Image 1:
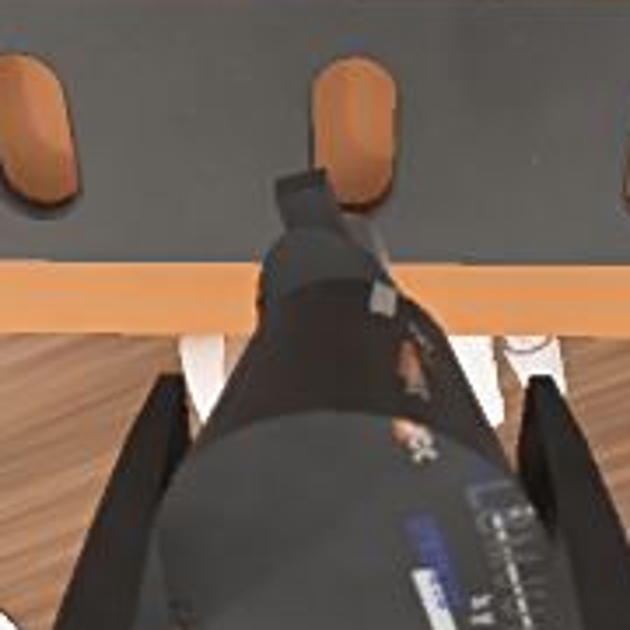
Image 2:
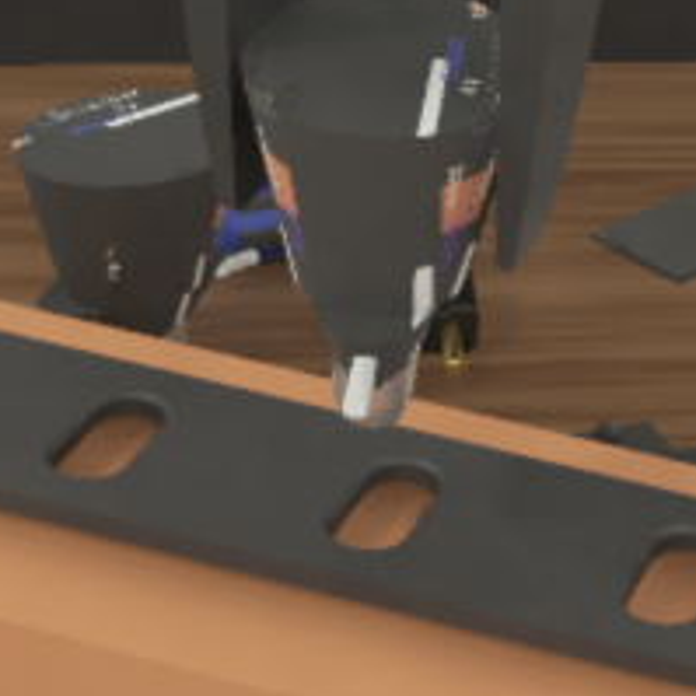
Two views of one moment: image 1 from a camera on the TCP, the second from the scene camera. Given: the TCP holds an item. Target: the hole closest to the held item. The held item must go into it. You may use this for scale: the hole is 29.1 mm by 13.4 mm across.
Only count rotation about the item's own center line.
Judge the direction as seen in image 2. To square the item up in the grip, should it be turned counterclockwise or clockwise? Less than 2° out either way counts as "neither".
Clockwise
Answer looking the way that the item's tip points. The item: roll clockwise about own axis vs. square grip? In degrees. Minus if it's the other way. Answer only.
-16
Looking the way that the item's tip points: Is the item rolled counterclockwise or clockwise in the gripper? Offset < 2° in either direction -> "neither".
Counterclockwise
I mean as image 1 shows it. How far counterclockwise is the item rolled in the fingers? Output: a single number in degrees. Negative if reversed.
16
